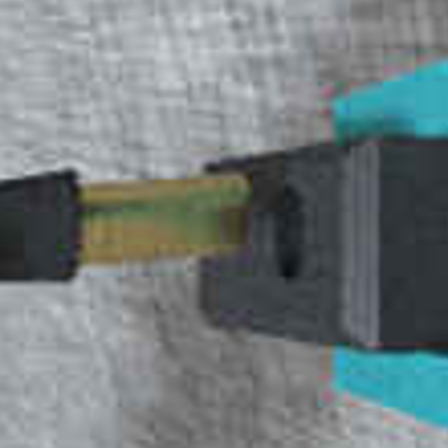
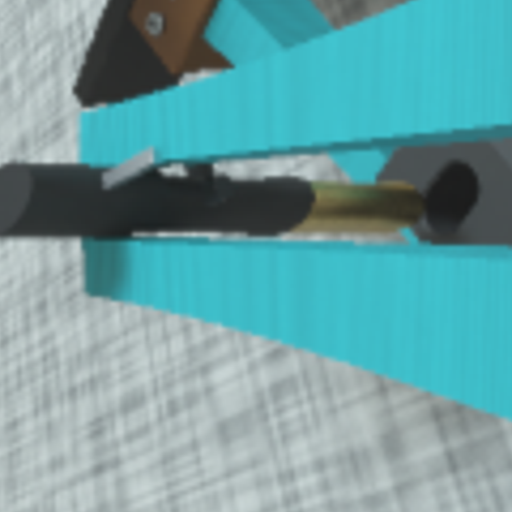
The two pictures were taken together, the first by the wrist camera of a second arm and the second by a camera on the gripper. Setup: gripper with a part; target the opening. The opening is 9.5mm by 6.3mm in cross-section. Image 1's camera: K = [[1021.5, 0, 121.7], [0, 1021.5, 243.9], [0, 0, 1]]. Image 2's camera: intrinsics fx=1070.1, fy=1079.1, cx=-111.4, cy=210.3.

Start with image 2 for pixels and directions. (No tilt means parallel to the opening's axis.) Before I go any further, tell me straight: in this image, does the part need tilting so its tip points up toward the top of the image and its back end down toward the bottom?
Yes
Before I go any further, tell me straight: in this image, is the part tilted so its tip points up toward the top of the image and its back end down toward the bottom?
No
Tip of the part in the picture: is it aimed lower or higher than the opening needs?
lower
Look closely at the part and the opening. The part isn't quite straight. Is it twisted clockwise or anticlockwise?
clockwise
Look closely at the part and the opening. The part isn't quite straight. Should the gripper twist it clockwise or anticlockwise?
anticlockwise
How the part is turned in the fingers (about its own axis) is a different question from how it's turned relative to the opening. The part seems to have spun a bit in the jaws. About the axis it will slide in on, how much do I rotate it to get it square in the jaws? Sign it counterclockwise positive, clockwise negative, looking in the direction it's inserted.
-15°
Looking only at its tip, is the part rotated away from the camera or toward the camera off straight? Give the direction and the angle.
Away from the camera, 4°
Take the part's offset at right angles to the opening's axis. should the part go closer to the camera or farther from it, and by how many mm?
closer to the camera, 1.7 mm
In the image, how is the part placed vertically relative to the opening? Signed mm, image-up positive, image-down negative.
-1.1 mm
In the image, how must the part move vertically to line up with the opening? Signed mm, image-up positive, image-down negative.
+1.1 mm
